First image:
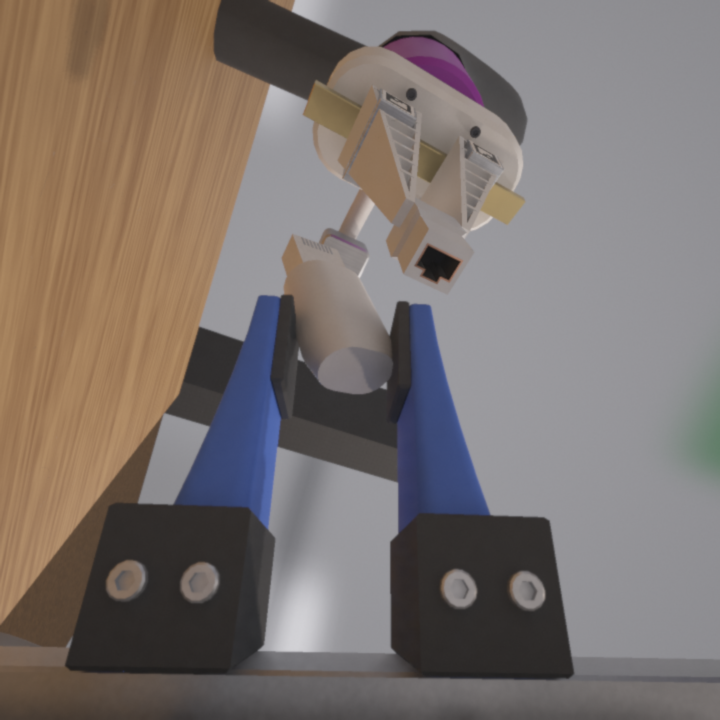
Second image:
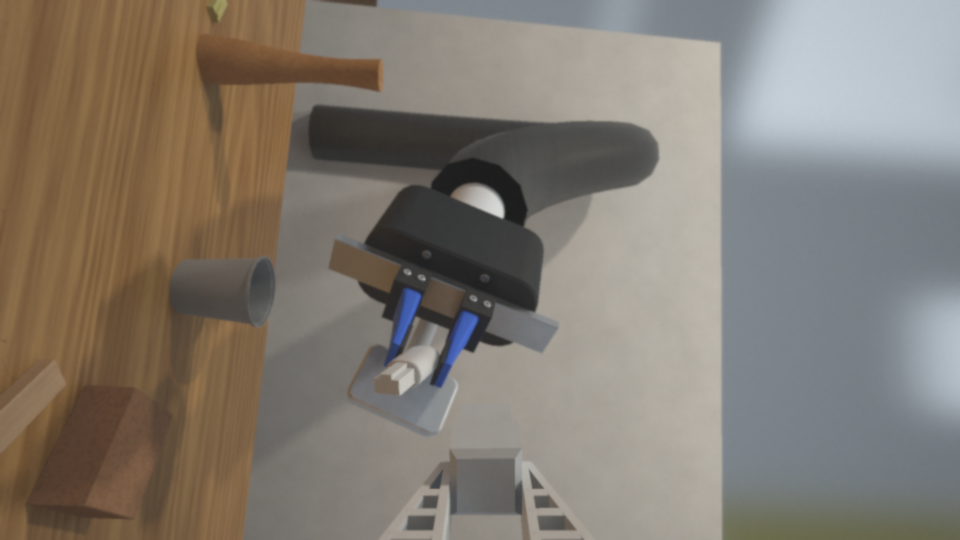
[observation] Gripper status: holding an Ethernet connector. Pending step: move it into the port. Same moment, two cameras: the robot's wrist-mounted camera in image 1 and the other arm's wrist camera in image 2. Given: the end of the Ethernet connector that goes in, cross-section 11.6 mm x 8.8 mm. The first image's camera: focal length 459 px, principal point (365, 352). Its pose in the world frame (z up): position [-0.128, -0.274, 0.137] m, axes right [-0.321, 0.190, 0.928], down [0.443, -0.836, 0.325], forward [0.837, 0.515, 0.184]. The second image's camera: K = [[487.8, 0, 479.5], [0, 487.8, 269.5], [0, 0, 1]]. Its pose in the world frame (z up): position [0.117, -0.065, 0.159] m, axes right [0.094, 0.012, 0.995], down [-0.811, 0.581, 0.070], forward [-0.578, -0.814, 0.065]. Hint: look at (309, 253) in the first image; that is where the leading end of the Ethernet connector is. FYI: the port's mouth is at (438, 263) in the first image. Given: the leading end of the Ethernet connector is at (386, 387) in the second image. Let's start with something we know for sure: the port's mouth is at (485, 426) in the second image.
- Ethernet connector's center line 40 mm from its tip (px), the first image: (354, 366)
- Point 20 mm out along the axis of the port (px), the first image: (452, 288)
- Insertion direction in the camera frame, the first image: [-0.06, -0.52, 0.85]
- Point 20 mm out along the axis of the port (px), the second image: (485, 406)
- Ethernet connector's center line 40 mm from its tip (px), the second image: (425, 356)
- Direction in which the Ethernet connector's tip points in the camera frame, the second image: [-0.30, 0.15, -0.94]
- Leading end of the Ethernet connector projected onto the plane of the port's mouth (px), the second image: (368, 416)
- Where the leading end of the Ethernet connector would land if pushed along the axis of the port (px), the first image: (314, 217)
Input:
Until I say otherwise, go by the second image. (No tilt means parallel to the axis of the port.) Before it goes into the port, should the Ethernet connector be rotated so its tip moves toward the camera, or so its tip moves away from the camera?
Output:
It should be rotated so its tip moves toward the camera.
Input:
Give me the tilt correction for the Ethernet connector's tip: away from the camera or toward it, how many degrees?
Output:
Toward the camera, 9°
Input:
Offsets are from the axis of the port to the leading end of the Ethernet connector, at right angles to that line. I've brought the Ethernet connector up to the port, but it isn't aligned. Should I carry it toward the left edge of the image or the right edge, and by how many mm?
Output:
The right edge, 40 mm
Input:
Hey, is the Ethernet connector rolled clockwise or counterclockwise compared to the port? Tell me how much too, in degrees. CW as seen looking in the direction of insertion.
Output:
Clockwise, 1°
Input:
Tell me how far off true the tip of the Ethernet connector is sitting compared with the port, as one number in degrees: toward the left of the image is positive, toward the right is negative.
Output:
15°
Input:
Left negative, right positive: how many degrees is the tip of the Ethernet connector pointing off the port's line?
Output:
-15°
